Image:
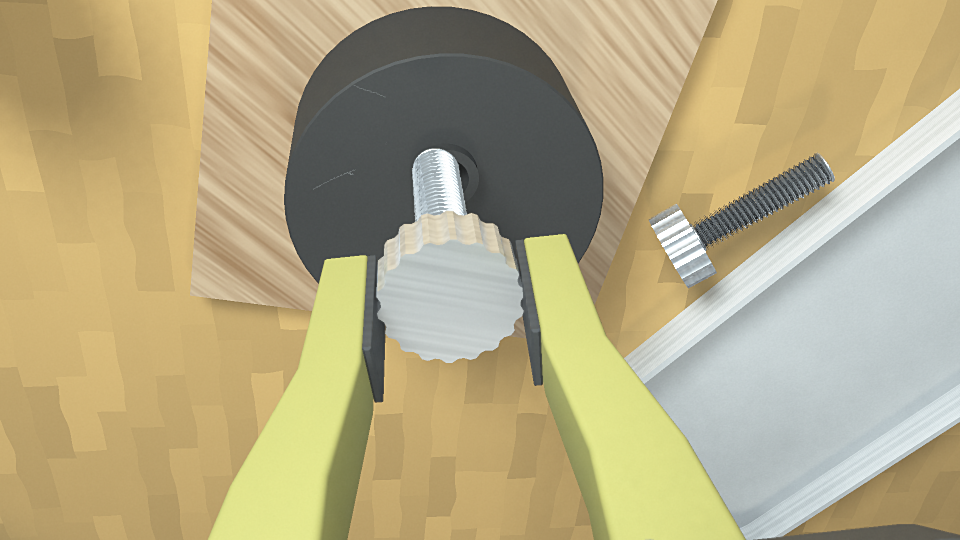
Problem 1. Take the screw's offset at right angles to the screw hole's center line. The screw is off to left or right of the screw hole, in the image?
Left
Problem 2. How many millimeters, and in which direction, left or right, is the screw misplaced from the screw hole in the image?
1.9 mm, left
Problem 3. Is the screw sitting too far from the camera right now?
No
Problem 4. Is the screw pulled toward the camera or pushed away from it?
pulled
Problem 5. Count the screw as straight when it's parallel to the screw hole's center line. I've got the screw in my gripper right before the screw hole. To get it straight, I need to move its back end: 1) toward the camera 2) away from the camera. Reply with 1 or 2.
2
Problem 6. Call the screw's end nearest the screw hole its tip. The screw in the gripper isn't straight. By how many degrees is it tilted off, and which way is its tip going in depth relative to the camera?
3°, tip away from the camera
